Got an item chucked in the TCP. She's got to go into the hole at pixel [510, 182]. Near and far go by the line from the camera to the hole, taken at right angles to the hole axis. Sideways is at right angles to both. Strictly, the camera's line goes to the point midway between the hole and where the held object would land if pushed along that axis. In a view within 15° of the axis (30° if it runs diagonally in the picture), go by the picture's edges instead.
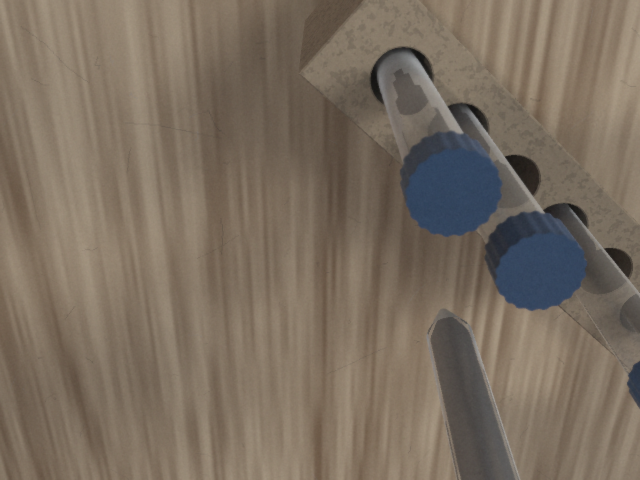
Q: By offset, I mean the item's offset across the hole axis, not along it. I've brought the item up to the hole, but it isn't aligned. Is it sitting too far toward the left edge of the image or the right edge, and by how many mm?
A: The left edge, 21.4 mm
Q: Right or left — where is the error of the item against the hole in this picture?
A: Left
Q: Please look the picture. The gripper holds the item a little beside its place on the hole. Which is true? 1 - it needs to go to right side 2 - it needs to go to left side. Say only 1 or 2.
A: 1
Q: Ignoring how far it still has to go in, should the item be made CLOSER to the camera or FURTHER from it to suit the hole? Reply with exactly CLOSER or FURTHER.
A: CLOSER
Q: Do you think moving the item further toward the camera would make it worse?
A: No
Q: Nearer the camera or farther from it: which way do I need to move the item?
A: Nearer the camera.
